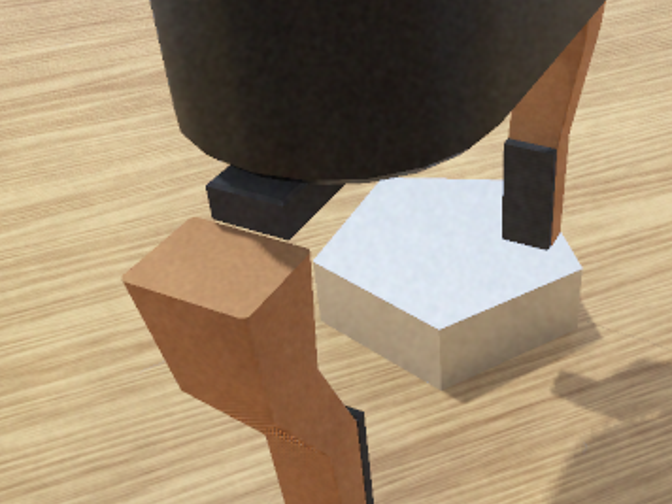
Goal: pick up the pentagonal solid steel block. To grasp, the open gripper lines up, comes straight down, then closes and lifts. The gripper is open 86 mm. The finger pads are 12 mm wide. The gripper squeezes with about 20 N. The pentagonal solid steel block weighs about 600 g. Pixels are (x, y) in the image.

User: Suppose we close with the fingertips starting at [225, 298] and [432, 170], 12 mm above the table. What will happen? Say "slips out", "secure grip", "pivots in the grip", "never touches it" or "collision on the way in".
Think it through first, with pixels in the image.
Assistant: Way in: clear.
The fingers overlap it by 10 mm from their tips.
They meet a corner or a slope.
That's too steep for friction to hold.
Answer: slips out
